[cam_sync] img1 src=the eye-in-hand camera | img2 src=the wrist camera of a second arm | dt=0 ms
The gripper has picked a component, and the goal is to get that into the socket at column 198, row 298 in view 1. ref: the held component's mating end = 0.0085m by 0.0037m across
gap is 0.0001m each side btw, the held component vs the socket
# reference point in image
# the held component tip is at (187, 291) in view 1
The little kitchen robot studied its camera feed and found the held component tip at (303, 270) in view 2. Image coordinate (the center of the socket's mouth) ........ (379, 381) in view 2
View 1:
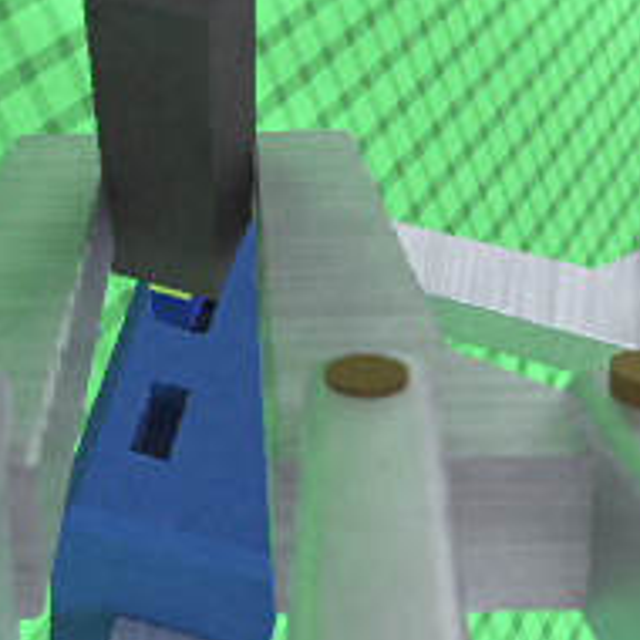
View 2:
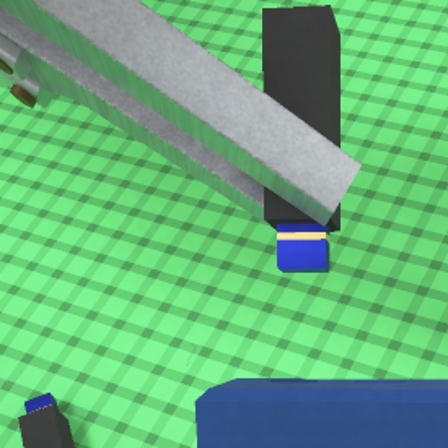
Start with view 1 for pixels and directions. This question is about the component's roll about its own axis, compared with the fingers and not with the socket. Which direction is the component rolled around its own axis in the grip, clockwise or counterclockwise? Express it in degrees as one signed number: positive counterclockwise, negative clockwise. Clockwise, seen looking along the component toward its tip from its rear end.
-19
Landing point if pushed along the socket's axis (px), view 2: (305, 381)
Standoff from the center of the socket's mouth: 19 mm
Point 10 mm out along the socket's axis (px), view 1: (206, 242)
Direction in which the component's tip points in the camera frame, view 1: [0.01, 0.67, 0.74]
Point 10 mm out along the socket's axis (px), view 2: (379, 324)
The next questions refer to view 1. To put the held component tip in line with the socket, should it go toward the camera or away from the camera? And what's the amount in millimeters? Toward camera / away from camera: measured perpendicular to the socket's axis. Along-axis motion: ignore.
Away, 13 mm
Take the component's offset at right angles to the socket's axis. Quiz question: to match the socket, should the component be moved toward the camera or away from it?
Away from it
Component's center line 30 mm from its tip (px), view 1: (176, 59)
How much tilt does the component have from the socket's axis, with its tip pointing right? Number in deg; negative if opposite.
6
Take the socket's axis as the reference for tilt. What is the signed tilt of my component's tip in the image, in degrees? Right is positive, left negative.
6°
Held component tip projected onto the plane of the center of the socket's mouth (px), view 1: (174, 400)
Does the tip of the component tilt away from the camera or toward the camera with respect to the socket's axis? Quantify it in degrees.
Toward, 1 deg
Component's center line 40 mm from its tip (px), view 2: (302, 25)
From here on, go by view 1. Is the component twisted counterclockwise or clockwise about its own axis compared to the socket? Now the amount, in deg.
Clockwise, 5 deg
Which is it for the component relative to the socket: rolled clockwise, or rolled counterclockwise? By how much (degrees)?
Clockwise, 5 deg
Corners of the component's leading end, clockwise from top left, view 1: (184, 255), (219, 264), (191, 330), (155, 320)
